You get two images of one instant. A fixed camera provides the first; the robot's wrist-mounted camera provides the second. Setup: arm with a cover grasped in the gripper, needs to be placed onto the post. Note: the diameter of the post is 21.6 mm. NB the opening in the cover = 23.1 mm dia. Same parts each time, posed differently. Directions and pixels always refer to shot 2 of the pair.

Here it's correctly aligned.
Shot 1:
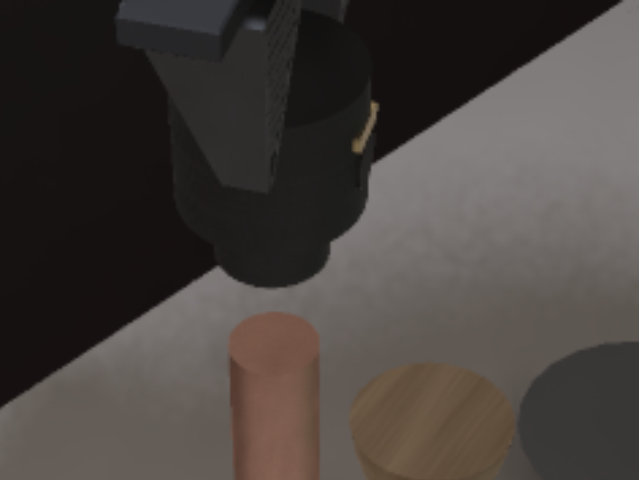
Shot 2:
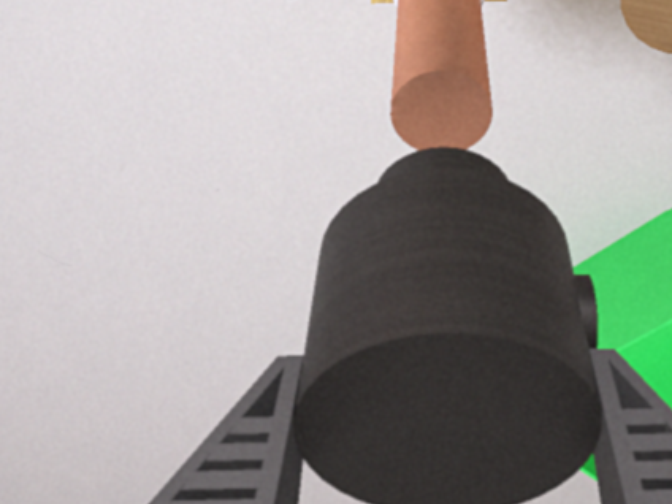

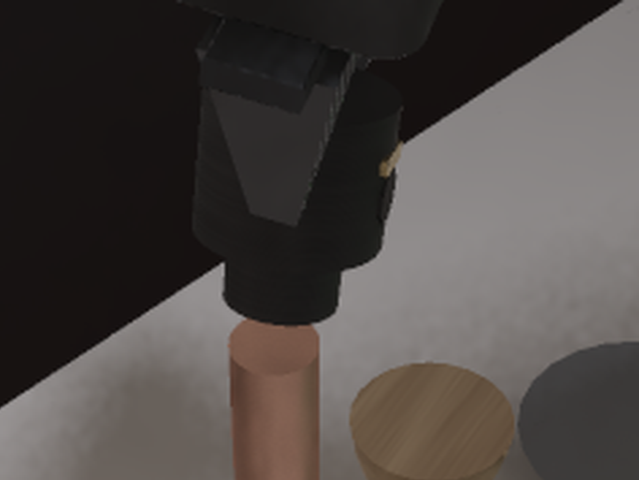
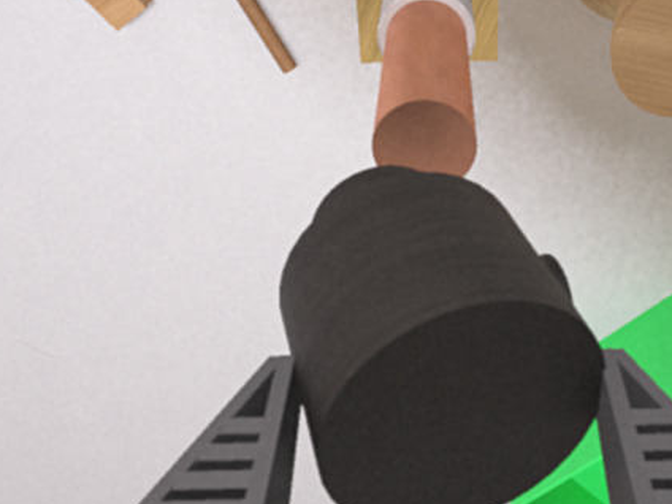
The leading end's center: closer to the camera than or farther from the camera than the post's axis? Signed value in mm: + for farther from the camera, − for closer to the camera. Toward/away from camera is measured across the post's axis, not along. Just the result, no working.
4.9
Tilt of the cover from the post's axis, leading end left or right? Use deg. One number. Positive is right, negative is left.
-18
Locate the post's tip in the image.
(424, 147)
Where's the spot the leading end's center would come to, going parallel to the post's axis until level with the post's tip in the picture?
(385, 165)
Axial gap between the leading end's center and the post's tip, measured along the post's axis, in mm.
21.1 mm

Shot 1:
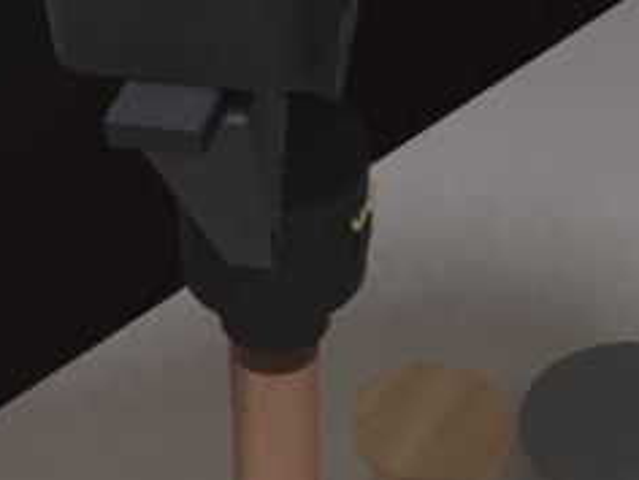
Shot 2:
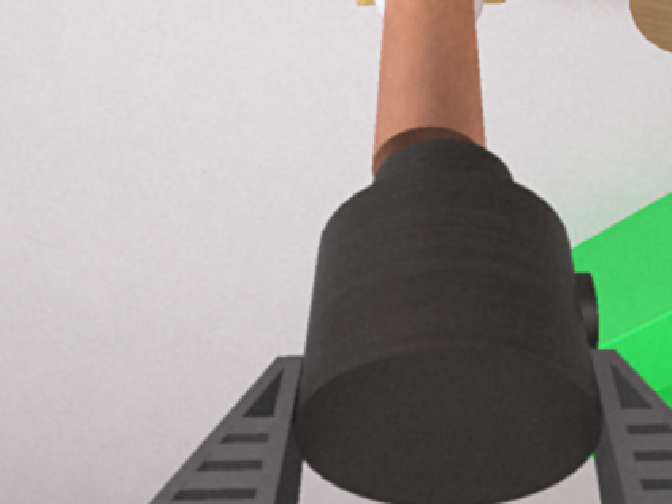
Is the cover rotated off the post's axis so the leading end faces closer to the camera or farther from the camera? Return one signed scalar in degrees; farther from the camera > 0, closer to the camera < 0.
0
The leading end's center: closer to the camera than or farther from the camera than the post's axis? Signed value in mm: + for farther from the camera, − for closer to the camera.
-0.4
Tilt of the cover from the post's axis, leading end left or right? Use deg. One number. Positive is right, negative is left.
0
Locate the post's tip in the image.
(430, 170)
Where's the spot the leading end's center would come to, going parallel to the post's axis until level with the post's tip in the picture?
(442, 168)
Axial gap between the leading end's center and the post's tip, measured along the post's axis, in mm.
5.9 mm

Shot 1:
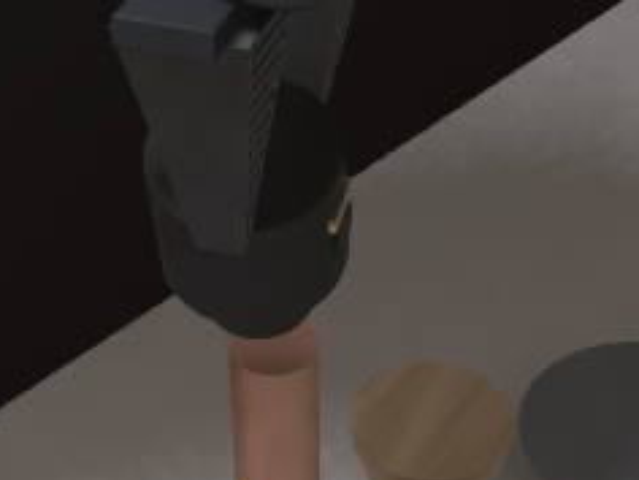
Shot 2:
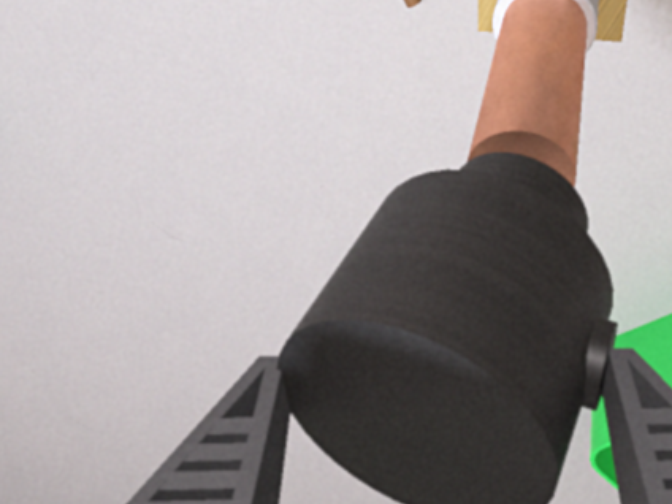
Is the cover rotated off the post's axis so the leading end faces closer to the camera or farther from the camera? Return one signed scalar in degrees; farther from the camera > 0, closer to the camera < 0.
-1
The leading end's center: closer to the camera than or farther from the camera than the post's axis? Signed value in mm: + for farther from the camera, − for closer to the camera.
-3.4
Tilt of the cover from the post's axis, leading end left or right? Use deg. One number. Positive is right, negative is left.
12
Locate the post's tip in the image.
(520, 175)
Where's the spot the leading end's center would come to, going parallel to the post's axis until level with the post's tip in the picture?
(525, 162)
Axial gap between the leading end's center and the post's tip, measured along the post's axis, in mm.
13.6 mm

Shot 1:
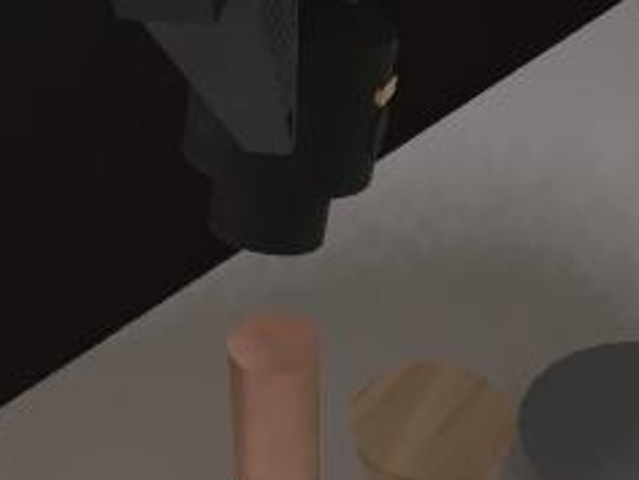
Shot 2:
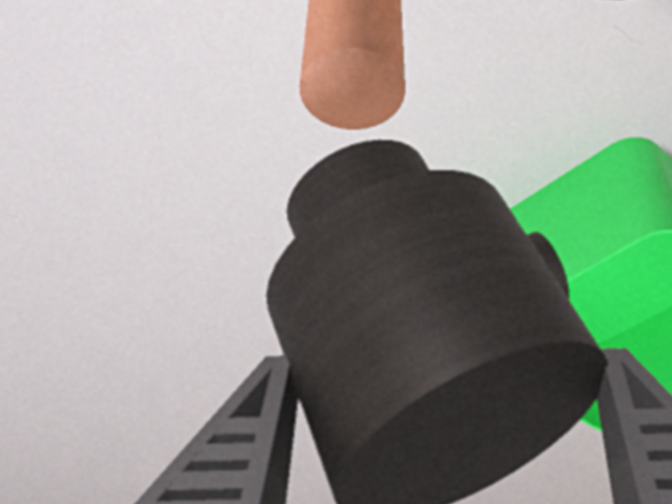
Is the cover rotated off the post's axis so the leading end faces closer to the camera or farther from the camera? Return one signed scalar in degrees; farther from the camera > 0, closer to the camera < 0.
-2
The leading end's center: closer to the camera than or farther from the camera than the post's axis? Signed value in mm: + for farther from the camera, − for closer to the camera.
-2.1
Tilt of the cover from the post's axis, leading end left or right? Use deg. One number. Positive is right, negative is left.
-21
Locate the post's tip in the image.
(352, 90)
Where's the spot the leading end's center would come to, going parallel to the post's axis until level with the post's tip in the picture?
(360, 82)
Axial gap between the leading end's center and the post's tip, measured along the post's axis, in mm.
30.9 mm

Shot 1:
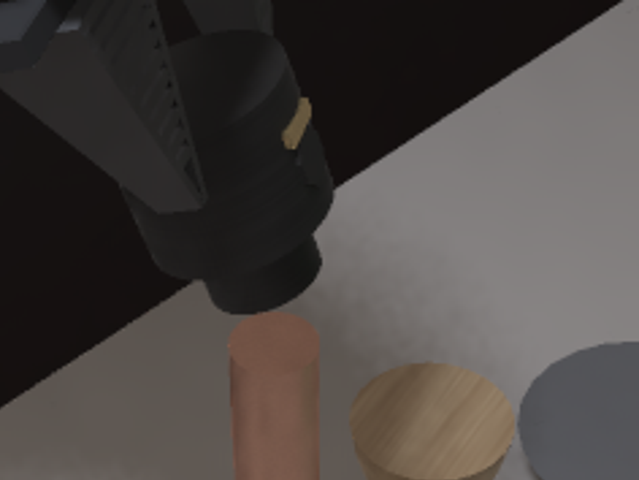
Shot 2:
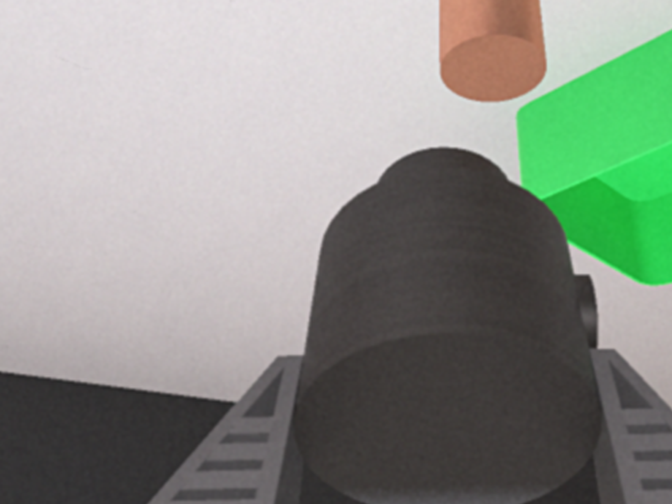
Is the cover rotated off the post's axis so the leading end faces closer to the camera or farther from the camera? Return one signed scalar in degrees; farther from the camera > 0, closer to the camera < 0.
19
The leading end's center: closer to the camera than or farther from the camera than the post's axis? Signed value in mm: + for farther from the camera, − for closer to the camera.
1.4
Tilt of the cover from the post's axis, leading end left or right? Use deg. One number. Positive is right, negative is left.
-1
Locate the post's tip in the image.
(493, 70)
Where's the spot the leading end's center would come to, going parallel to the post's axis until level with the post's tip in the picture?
(441, 76)
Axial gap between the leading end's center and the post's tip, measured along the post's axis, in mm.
29.1 mm
